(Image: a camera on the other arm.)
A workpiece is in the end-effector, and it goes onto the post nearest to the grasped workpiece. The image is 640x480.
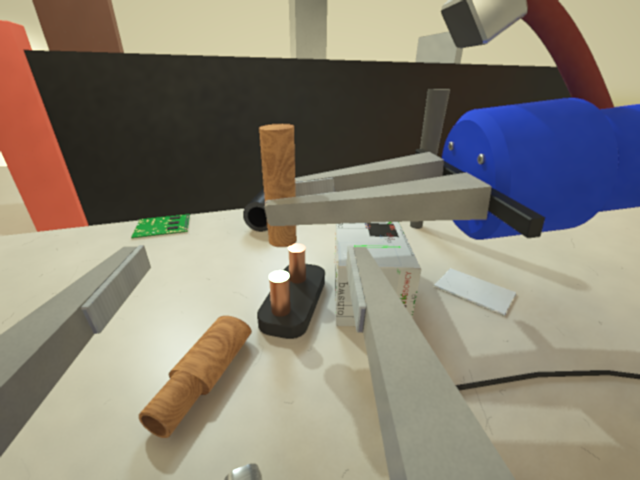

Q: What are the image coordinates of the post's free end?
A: [278, 276]
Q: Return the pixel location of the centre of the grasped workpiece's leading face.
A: [282, 241]
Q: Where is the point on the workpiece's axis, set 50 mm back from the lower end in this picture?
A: [278, 157]
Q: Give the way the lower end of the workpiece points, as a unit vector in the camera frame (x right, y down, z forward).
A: [-0.01, 0.89, 0.45]
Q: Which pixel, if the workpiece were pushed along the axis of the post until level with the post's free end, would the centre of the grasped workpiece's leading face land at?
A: [284, 270]
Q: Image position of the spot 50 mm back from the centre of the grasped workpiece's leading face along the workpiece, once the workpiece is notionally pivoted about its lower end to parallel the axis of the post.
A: [278, 157]
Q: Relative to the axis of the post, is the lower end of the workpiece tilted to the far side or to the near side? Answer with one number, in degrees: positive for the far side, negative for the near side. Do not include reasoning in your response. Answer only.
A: -1
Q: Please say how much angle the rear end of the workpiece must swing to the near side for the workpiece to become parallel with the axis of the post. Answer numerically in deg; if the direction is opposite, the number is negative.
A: +1
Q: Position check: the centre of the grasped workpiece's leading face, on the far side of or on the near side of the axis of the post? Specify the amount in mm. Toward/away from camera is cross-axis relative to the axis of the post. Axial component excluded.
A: Far side, 6 mm
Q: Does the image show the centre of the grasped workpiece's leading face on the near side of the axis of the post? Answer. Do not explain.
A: No
